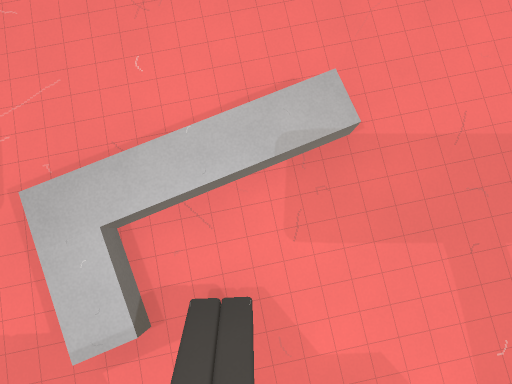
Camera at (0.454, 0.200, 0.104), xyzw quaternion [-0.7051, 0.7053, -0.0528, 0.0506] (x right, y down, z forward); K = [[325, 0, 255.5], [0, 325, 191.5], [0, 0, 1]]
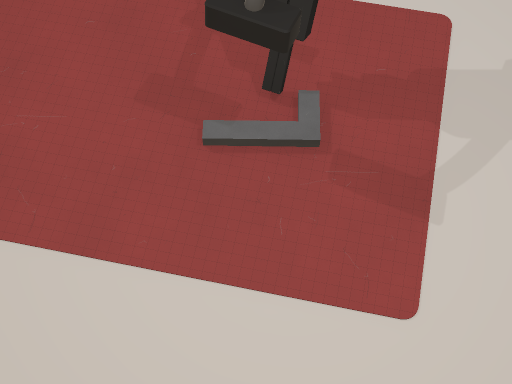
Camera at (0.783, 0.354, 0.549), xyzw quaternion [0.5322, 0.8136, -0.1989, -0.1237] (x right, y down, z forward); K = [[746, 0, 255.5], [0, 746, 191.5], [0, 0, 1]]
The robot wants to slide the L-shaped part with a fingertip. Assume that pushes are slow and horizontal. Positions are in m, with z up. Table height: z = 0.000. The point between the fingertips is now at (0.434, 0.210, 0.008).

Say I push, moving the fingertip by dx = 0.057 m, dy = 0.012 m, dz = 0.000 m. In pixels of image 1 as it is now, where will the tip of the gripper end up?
(186, 117)

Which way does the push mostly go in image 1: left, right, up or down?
up

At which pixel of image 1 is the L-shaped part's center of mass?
(173, 191)

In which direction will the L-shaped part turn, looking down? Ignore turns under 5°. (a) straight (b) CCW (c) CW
b
